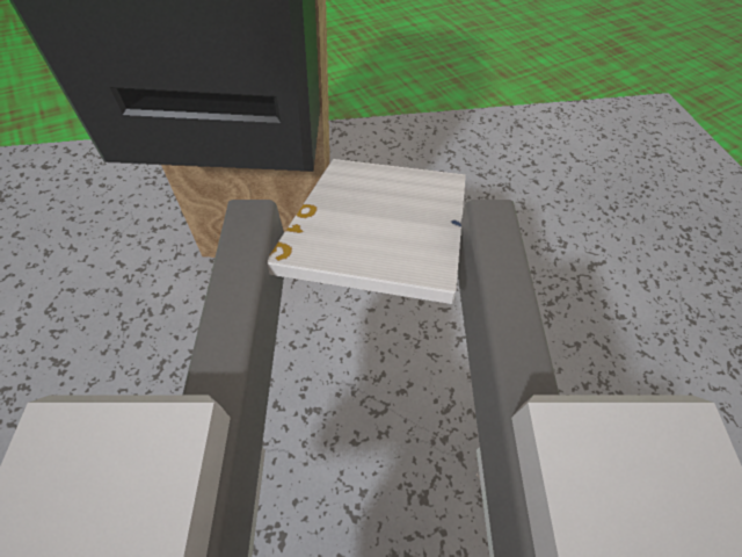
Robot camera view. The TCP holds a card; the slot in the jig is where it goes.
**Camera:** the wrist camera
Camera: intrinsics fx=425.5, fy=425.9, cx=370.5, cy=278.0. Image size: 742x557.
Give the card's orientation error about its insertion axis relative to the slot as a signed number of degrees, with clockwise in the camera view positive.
-3°
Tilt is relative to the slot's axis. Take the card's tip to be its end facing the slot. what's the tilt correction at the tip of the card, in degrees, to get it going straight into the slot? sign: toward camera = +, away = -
+13°
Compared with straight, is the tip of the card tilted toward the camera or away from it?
The tip is tilted 13° away from the camera.
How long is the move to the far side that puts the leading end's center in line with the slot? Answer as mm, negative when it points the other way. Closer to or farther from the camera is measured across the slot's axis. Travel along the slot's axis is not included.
-0.9
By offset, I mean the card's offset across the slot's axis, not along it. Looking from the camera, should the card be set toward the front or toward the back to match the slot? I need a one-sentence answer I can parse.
It should be set toward the front.
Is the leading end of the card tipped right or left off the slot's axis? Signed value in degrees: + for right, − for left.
16
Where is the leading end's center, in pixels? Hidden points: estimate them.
(397,171)
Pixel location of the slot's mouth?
(198,105)
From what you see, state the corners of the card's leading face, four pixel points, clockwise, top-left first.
(333,158), (465,174), (463,185), (333,169)
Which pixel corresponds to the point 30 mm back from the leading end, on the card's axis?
(360,273)
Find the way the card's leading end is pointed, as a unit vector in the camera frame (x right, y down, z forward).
[0.21, -0.62, 0.75]
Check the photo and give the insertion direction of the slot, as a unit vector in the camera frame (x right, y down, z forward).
[0.00, -0.83, 0.56]
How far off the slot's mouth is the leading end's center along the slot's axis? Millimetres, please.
5.8 mm
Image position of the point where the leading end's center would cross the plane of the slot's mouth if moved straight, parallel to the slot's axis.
(396,150)
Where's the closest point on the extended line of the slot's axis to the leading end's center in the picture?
(190,127)
